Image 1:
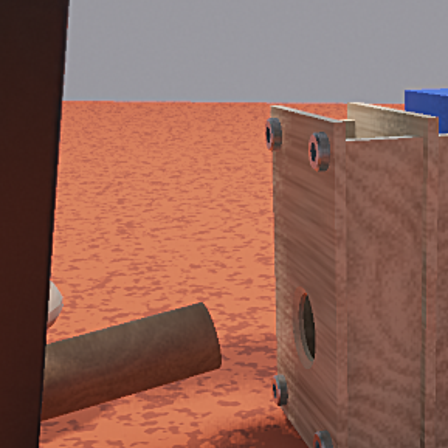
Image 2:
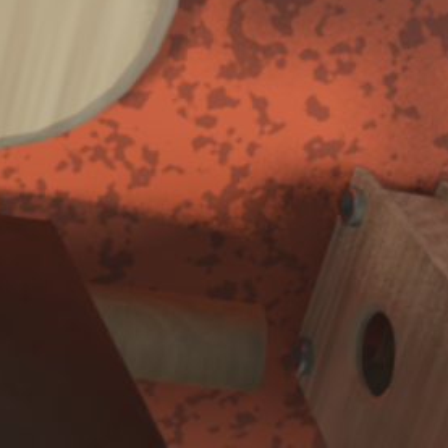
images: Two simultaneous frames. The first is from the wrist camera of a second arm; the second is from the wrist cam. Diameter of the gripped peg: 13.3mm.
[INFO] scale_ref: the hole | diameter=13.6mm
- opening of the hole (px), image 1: [303, 327]
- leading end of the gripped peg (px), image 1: [209, 335]
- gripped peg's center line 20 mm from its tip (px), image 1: [108, 364]
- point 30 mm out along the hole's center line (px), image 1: [152, 343]
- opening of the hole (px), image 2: [369, 352]
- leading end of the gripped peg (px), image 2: [257, 348]
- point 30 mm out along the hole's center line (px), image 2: [193, 329]
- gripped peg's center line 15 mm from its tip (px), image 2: [163, 336]
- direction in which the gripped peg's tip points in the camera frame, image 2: [0.99, 0.13, 0.02]
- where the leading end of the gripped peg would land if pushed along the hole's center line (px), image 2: [368, 362]
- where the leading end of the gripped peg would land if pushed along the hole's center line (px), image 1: [305, 325]

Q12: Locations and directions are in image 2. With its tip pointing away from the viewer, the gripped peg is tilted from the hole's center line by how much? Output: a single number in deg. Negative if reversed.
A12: -10

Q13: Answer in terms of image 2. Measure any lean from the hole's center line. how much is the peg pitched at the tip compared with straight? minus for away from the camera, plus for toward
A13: +10°

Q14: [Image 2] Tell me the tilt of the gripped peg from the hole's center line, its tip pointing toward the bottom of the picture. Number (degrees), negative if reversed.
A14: 0

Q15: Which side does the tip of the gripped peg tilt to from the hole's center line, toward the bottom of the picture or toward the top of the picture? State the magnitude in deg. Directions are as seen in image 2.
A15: 0°

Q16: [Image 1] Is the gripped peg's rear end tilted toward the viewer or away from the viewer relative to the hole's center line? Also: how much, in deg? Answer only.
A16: toward, 3°

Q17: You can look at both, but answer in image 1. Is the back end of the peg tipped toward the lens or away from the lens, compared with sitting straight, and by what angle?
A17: Toward the lens, 3°

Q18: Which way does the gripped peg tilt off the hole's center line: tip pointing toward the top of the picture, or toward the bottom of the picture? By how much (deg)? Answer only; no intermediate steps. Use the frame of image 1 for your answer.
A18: up, 10°
